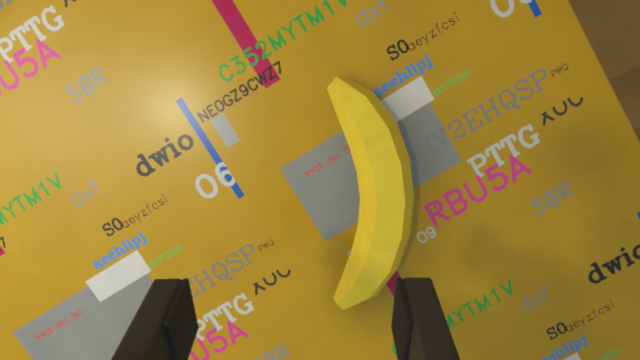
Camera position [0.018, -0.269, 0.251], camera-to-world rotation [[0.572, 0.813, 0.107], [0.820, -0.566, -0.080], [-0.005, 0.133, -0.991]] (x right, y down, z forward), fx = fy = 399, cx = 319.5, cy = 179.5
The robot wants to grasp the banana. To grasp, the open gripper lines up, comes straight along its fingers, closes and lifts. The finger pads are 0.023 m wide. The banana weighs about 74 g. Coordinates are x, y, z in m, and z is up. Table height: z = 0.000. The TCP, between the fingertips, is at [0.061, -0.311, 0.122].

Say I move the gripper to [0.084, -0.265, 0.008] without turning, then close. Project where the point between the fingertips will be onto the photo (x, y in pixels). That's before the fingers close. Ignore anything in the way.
[388, 210]

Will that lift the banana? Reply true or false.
true
